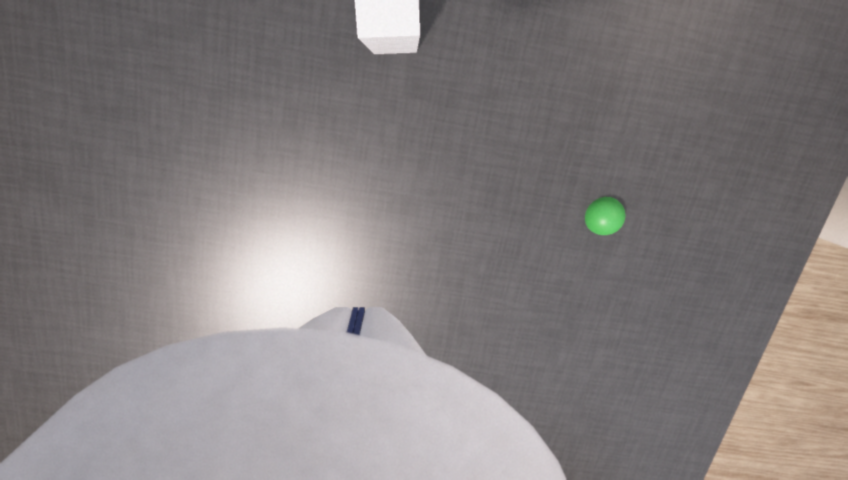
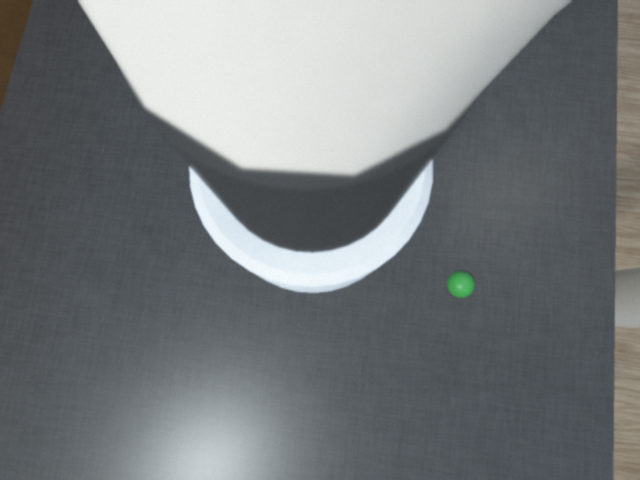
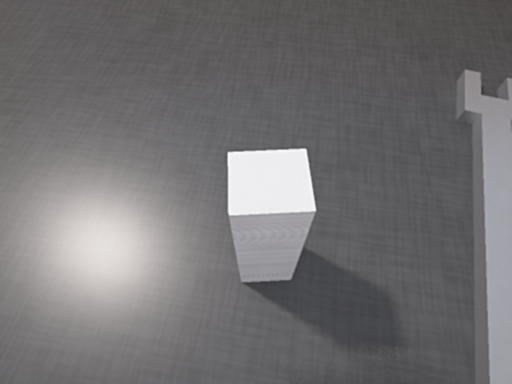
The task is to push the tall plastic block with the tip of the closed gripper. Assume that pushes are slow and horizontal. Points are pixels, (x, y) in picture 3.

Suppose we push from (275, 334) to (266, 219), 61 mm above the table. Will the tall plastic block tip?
Yes.
